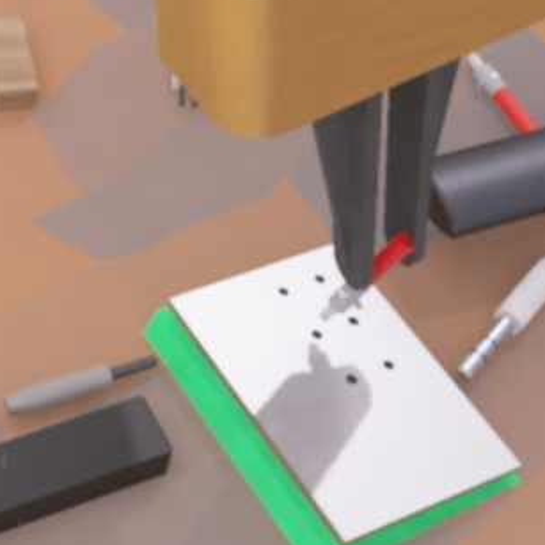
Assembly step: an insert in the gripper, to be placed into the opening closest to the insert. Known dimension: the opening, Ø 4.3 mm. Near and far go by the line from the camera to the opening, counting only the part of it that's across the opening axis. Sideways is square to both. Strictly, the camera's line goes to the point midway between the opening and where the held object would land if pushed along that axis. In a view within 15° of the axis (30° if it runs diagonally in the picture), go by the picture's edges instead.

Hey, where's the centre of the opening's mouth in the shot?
[316, 334]
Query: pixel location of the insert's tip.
[323, 317]
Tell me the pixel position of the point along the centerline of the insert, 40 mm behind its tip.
[398, 247]
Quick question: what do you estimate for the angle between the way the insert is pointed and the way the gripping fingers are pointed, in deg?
36°
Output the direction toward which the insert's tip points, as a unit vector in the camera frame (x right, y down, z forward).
[-0.49, 0.65, 0.58]
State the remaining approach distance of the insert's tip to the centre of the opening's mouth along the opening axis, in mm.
8.4 mm
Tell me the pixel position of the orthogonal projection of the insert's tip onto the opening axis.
[324, 318]
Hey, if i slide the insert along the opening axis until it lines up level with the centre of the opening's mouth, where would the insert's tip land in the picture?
[316, 333]
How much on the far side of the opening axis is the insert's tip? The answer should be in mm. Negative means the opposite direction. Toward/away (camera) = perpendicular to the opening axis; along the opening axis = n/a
0.4
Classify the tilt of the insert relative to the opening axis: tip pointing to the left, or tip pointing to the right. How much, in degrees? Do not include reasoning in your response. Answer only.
left, 18°
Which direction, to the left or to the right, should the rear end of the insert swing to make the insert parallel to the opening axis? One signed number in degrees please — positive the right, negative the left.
-18
